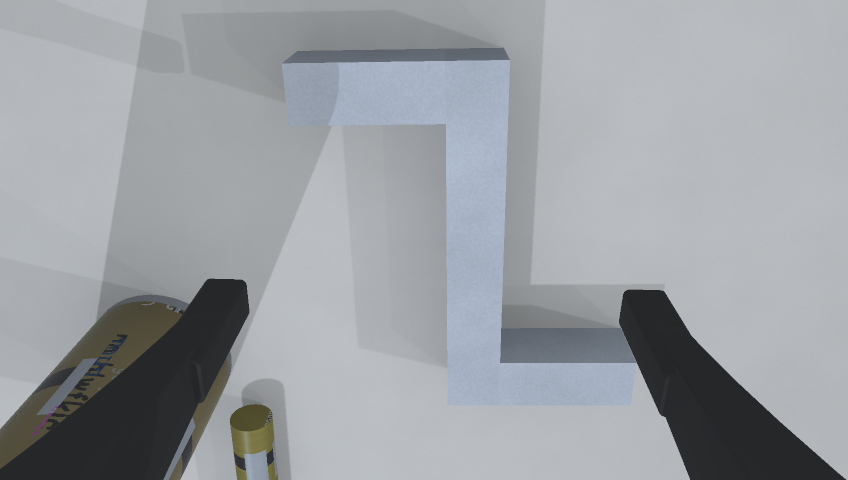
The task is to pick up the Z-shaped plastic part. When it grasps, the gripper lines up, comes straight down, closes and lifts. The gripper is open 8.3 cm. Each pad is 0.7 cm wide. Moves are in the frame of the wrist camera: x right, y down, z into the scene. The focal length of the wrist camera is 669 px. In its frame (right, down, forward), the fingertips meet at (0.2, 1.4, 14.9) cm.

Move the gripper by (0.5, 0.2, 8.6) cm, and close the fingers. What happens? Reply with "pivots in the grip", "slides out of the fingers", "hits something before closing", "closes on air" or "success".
success

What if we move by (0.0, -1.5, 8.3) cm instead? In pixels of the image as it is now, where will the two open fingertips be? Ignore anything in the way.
(310, 233) and (550, 239)

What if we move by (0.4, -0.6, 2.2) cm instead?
(287, 266) and (610, 274)

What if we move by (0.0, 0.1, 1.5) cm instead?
(264, 297) and (602, 306)

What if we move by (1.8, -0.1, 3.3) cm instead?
(345, 284) and (649, 292)
